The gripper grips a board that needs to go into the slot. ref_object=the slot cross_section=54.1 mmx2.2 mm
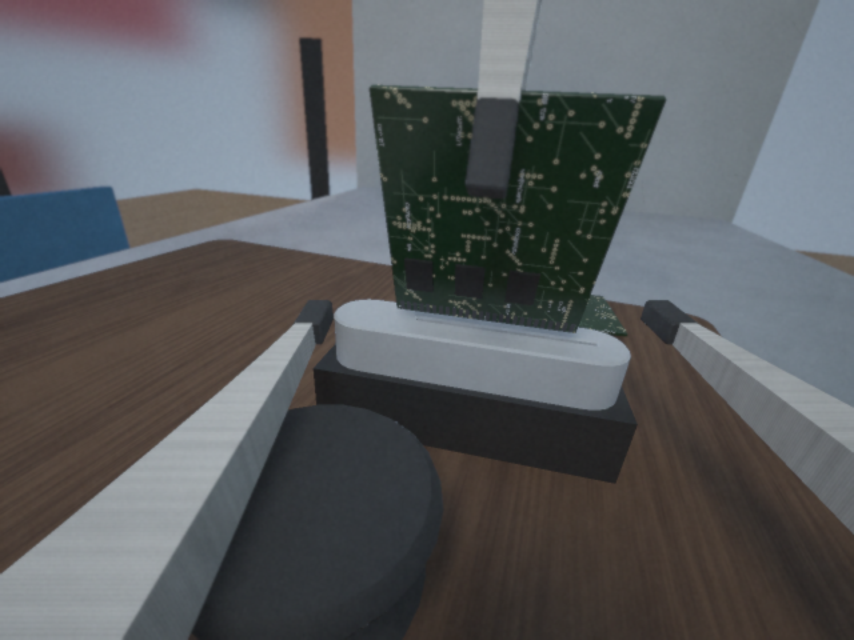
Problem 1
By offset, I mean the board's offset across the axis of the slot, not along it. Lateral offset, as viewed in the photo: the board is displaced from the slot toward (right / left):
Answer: Left
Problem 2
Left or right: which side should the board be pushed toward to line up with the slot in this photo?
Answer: right
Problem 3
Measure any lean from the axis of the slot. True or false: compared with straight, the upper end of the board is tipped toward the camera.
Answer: True
